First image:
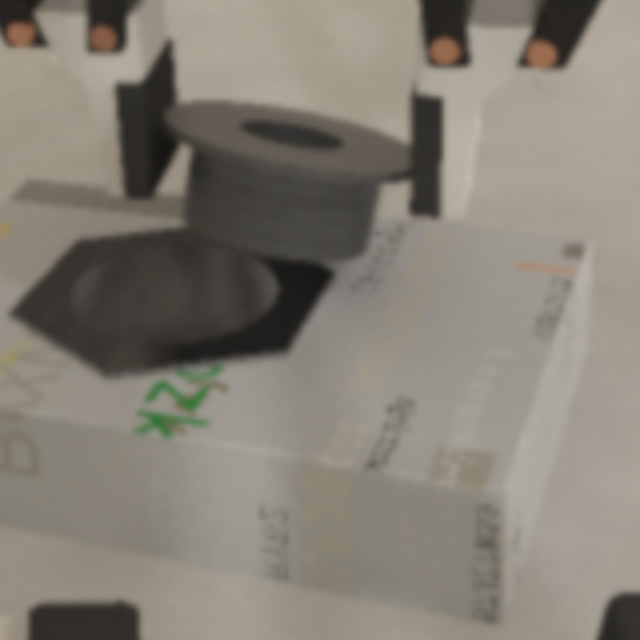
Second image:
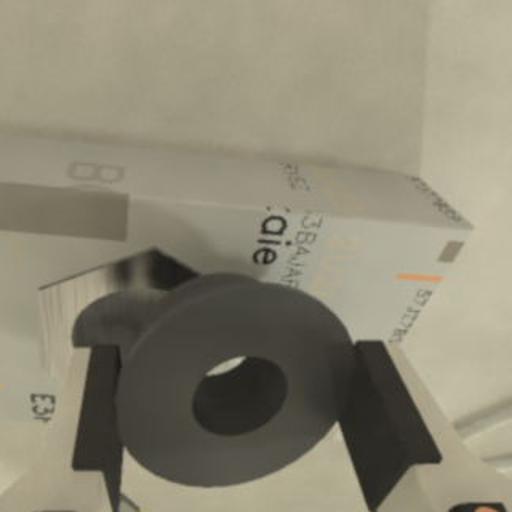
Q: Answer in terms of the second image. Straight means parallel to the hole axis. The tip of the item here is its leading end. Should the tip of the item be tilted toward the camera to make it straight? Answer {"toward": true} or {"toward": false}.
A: {"toward": true}

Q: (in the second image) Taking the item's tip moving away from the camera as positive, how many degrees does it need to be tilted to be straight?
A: -12.4°

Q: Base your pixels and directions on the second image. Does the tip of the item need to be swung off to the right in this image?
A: Yes.

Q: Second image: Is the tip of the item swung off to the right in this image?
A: No.

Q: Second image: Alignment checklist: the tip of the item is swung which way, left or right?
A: left

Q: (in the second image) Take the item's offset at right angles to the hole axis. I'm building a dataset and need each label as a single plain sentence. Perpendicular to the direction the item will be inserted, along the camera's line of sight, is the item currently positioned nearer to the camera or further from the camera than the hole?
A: It is positioned nearer to the camera.

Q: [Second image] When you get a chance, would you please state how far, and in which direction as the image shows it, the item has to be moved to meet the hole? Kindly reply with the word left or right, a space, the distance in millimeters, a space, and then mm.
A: left 17.1 mm
